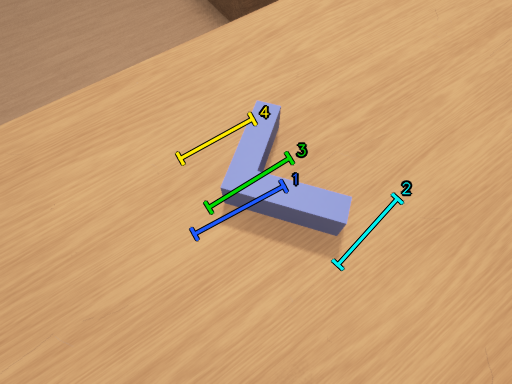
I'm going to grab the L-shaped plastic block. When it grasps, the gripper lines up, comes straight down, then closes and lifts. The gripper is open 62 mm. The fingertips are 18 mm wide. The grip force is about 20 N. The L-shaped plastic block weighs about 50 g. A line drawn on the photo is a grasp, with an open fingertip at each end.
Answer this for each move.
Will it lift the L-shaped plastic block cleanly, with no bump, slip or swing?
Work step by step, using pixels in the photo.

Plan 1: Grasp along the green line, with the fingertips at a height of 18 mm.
Open fingertips: (208, 207) and (289, 158)
Way in: clear.
The fingers overlap it by 6 mm from their tips.
Width at the pads: 34 mm
Once gripped, the pads press on it about 20° from head-on.
Weight: about 50 g
Center of mass: (272, 175), 18 mm horizontally from the middle of where it's gripped
The pads can hold that.
Answer: Yes.
